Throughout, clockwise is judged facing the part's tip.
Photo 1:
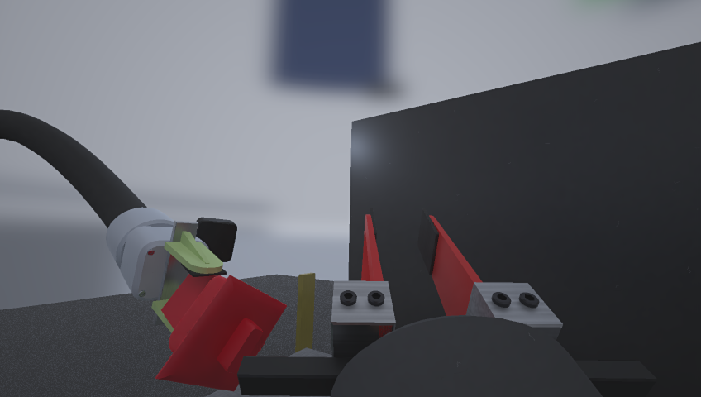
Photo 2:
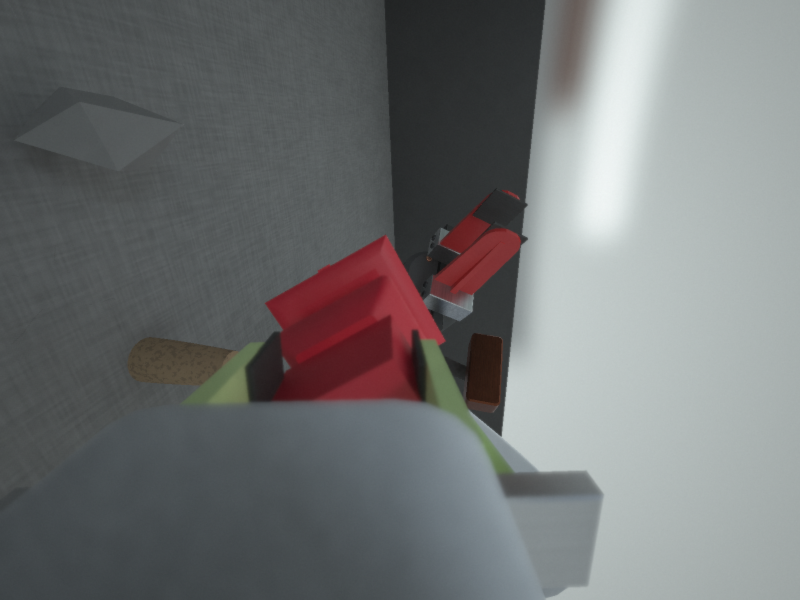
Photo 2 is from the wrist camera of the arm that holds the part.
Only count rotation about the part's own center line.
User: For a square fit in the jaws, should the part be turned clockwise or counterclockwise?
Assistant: counterclockwise
